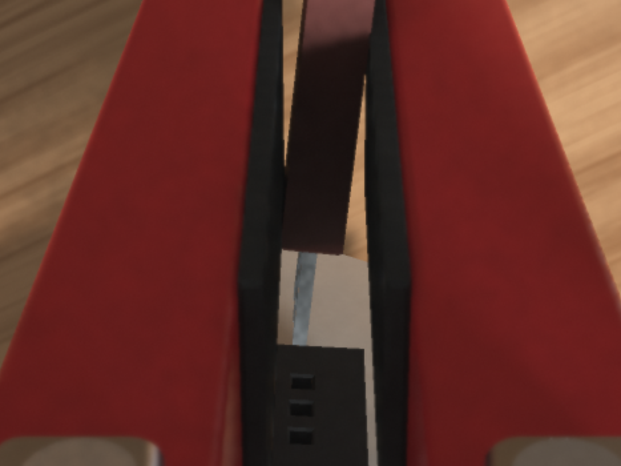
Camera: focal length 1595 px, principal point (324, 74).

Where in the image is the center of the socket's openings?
(301, 408)
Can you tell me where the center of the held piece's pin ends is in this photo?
(299, 319)
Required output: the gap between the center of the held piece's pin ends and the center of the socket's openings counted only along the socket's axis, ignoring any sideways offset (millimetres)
7.4
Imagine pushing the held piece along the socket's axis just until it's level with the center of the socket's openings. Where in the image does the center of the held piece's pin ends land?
(294, 399)
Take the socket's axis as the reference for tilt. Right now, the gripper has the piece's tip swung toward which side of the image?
Left
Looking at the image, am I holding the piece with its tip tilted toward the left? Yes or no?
Yes
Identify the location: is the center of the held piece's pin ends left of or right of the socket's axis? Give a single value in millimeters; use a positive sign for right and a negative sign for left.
-0.6
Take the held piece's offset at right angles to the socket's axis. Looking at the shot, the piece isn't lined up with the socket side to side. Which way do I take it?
Right
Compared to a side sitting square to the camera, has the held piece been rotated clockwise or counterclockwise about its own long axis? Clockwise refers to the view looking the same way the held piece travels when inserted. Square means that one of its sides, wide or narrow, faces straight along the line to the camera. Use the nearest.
counterclockwise
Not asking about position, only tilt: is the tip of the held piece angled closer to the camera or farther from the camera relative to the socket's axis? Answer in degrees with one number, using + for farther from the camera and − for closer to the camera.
-5
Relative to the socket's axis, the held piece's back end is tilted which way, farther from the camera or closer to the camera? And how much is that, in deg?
5° farther
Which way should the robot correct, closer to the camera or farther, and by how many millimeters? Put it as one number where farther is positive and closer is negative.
-1.0 mm
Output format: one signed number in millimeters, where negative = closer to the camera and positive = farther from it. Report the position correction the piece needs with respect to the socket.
-1.0
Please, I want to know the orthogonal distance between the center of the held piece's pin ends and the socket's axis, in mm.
1.2
